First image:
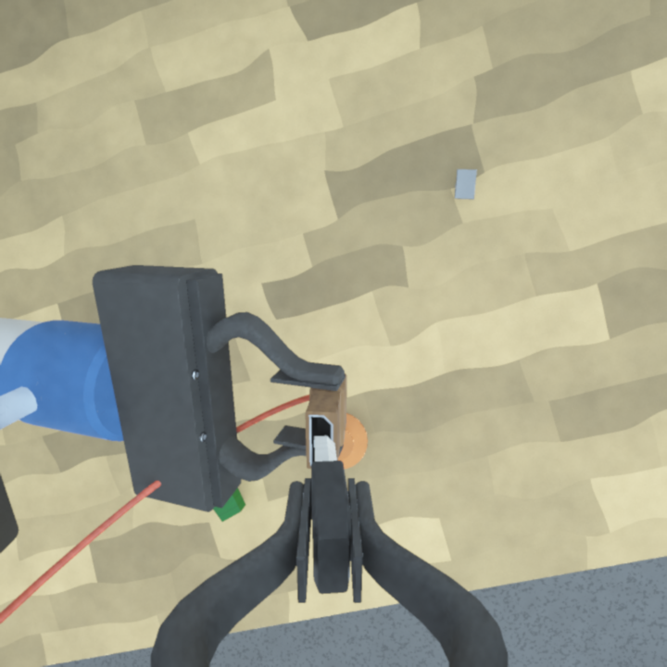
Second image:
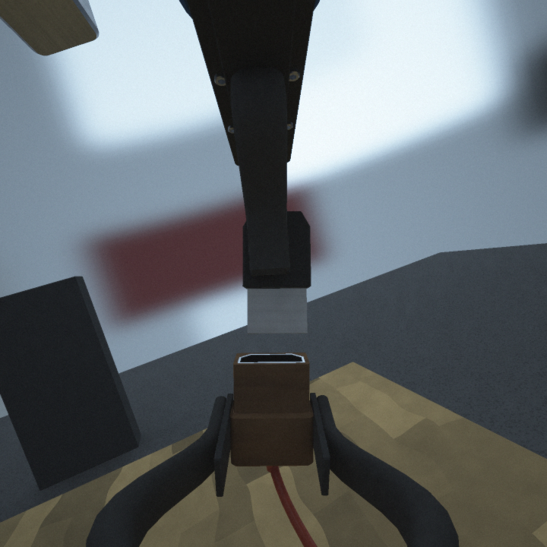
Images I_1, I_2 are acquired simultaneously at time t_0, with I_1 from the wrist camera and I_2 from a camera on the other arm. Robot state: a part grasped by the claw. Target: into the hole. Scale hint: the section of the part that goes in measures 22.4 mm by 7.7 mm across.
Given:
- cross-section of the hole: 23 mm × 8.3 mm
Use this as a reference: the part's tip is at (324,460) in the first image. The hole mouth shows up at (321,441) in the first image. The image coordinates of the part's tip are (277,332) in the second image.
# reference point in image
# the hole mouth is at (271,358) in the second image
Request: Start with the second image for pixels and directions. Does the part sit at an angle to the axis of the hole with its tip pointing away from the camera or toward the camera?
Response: toward

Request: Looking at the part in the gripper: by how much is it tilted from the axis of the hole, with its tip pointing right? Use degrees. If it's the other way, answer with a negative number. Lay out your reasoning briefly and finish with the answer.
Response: Tip at (277,332)
20 mm back along its center line: (276,280)
If it were straight, that would be at (276,281)
The difference has a component of 0.1 px right
At about 2.6 px/mm, that's 0.1 / 2.6 = 0.0 mm
Its tail end leans asin(0.0 / 20) = 0° that way
So: 0

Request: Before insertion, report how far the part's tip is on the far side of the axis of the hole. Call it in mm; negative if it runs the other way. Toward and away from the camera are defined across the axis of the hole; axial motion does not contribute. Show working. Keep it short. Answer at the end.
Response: The second image: tip at (277,332), hole at (271,358)
The first image: tip at (324,460), hole at (321,441)
Let g be the gap along the axis, d the offset away from the second image's camera, and s the offset to the right in the second image
s ≈ 2.2 mm
In the second image it looks 9.5 mm out along the axis: 0.94 g + 0.33 d = 9.5
In the first image it looks 2.9 mm across the axis (right is positive): 0.98 d + 0.19 s = 2.9
Solving: g = 9.2 mm, d = 2.5 mm
So: 2.5

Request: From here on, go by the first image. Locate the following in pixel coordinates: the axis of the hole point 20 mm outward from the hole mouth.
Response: (314,473)

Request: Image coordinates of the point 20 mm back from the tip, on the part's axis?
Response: (327,497)

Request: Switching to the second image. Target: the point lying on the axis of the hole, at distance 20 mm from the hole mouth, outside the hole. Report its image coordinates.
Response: (270,306)

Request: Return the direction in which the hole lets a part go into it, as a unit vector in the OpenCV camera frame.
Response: [0.01, 1.00, 0.08]

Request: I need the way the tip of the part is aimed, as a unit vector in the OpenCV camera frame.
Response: [0.01, 1.00, -0.09]

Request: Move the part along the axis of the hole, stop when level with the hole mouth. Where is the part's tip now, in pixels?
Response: (277,356)

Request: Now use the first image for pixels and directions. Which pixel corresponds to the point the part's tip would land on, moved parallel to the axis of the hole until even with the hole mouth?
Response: (327,446)
